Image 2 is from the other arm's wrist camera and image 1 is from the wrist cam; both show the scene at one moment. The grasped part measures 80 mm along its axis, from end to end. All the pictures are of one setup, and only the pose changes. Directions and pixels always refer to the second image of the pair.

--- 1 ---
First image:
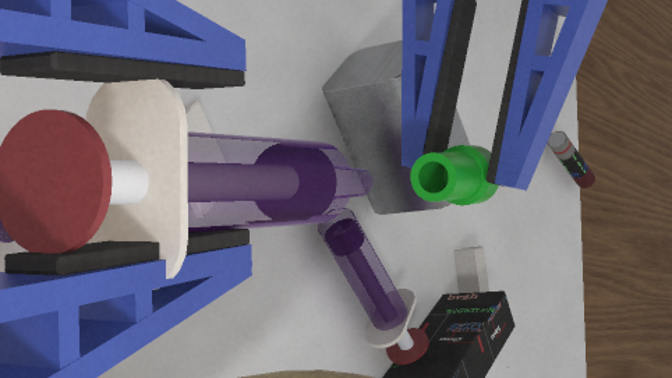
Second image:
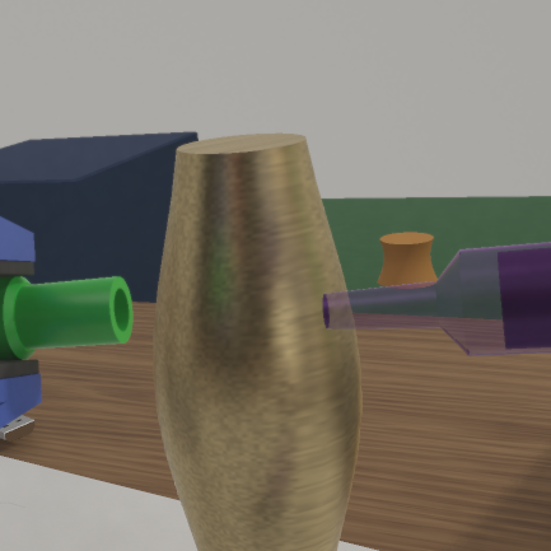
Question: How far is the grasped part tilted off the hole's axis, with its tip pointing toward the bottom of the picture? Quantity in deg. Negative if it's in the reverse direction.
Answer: -1

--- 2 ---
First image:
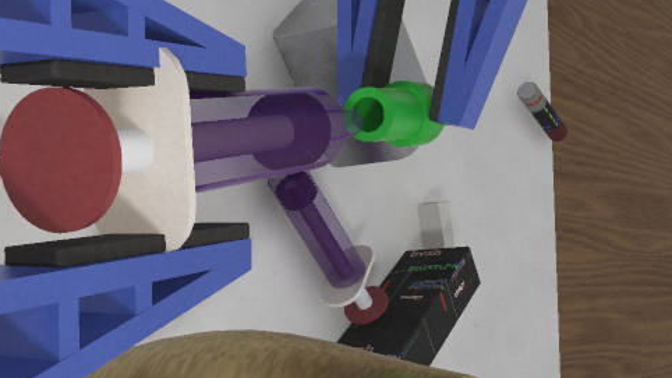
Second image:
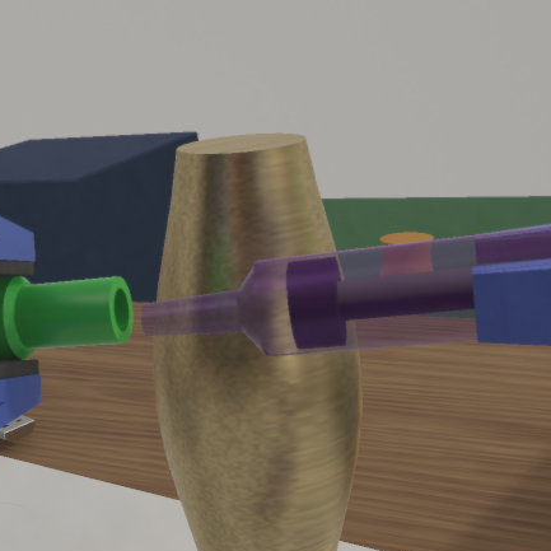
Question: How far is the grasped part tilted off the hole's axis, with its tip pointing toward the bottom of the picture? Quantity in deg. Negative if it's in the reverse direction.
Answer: 1

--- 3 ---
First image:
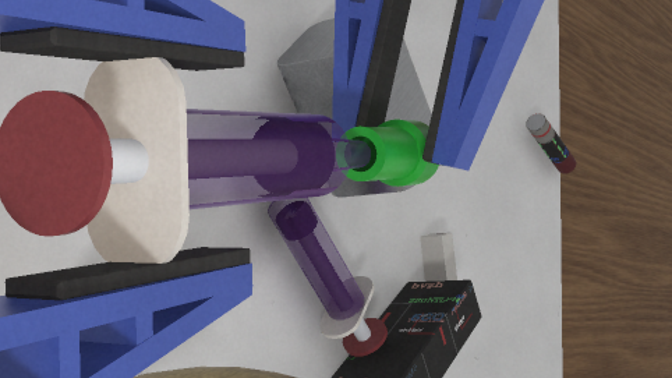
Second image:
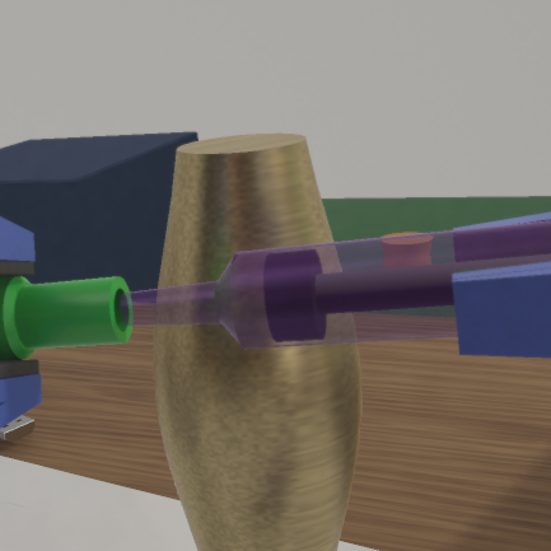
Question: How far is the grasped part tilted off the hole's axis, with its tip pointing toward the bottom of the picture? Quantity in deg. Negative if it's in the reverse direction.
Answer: 0

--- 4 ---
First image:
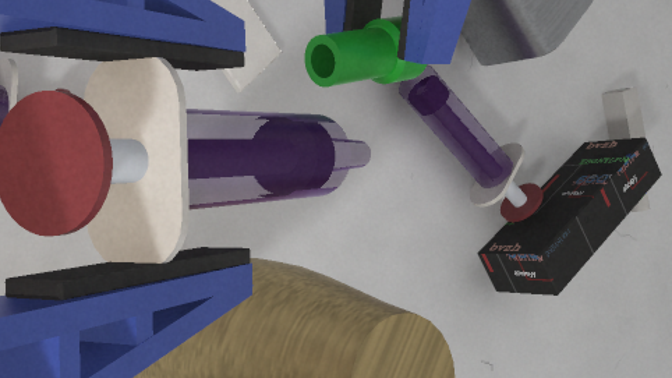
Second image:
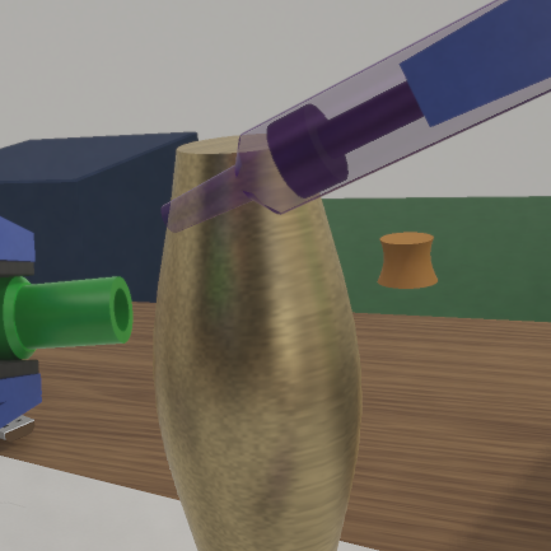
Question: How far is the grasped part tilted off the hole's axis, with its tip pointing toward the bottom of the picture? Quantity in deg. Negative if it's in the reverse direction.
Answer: 17
